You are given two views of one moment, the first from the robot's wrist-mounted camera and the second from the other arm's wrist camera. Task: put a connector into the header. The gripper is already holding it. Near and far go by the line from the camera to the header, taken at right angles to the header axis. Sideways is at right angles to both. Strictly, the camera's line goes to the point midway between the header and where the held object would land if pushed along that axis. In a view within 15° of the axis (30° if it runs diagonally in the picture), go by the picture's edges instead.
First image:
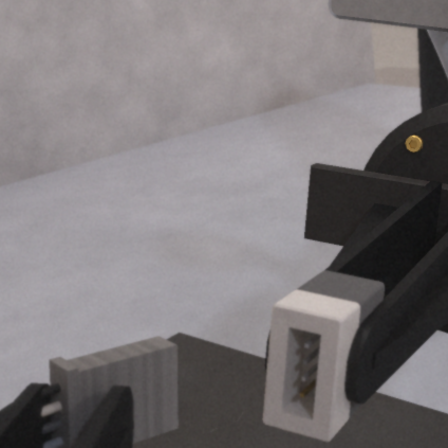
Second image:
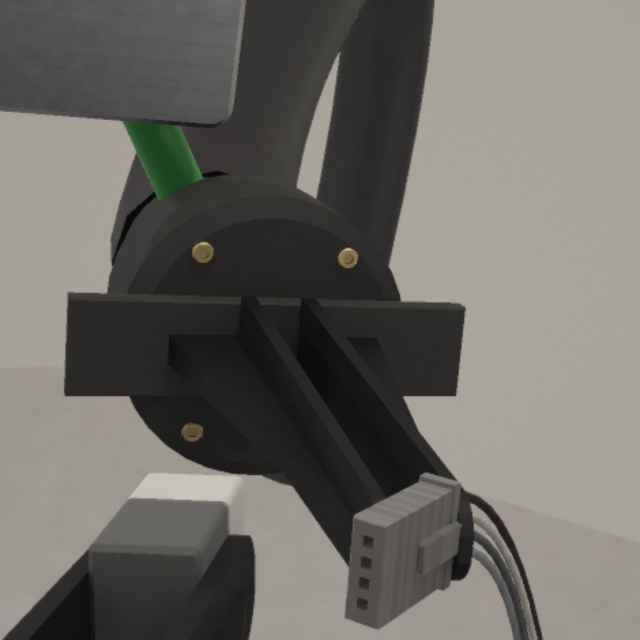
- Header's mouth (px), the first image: (300, 373)
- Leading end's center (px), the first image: (169, 381)
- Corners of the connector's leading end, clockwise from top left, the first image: (160, 335), (178, 344), (179, 427), (161, 416)
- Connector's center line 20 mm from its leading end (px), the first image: (64, 413)
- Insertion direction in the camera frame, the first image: [0.40, -0.16, 0.90]
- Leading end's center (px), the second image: (364, 573)
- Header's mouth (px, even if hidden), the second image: (196, 554)
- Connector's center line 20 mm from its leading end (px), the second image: (435, 531)
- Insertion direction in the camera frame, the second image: [-0.05, 0.20, -0.98]
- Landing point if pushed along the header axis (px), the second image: (360, 593)
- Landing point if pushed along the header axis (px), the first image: (187, 369)
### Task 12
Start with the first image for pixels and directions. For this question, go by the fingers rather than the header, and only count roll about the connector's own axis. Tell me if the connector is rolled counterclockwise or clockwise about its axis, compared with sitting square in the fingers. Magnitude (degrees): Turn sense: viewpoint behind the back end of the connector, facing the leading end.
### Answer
Counterclockwise, 0.4 deg
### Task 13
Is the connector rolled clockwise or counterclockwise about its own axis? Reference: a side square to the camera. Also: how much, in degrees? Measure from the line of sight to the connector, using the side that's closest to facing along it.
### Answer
Clockwise, 26.8 deg
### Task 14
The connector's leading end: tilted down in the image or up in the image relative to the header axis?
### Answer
Down
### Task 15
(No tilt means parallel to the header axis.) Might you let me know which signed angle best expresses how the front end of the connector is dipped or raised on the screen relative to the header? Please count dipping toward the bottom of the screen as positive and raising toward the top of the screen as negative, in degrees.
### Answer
+16.9°
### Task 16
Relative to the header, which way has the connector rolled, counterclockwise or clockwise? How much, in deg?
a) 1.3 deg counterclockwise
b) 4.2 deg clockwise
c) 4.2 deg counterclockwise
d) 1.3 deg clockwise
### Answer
c
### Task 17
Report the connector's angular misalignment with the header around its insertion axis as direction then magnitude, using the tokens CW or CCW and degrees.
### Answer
CCW 4.2
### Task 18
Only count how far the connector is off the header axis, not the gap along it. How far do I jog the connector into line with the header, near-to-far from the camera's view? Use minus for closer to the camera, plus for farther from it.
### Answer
-18 mm
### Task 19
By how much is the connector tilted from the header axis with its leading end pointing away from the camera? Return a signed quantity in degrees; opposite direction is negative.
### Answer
-20.3
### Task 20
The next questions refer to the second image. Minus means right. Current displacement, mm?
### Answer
-22 mm
